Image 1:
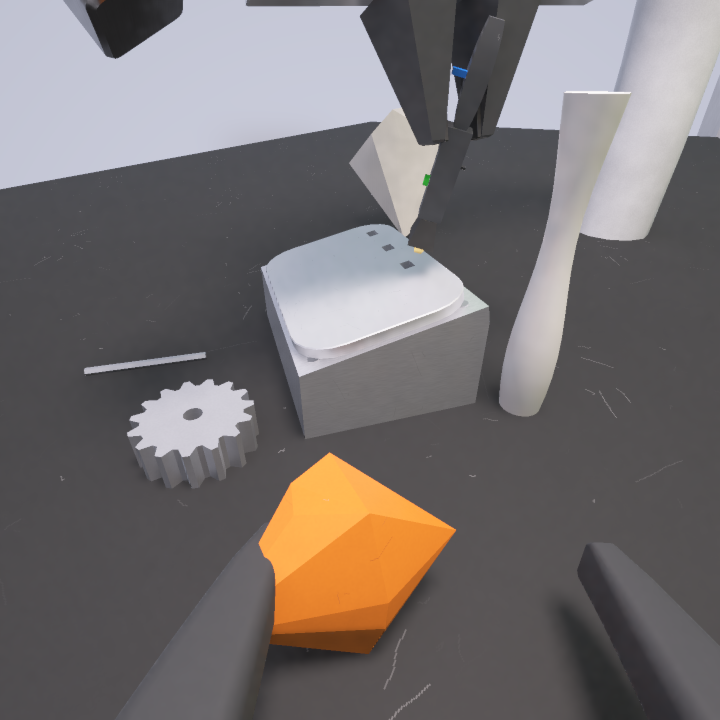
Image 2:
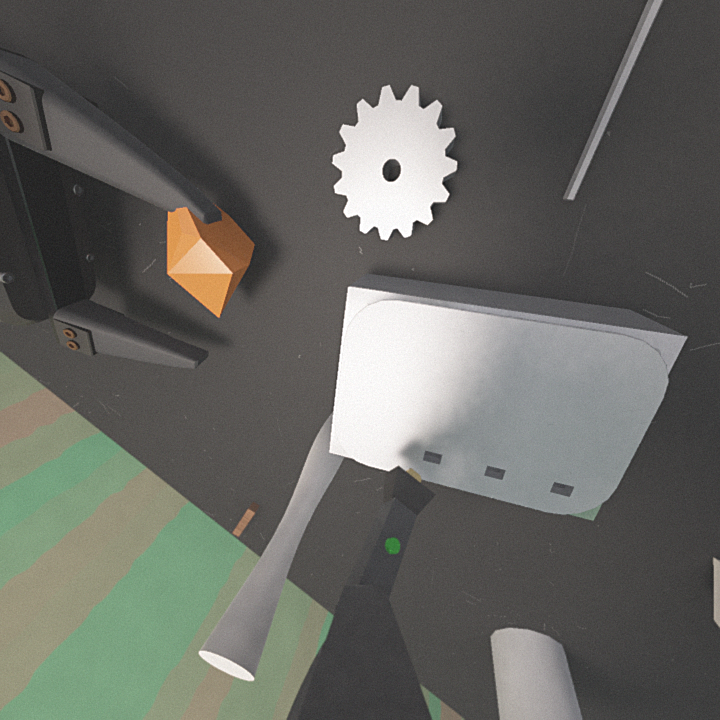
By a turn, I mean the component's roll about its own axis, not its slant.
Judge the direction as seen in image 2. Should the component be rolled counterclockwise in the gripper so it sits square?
yes
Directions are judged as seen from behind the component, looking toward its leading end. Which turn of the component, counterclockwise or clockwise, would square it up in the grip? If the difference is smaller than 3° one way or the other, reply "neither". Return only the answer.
counterclockwise
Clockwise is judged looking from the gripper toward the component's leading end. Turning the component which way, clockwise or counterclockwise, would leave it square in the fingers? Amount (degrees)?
counterclockwise, 31°
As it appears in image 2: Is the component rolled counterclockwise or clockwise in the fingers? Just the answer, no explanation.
clockwise
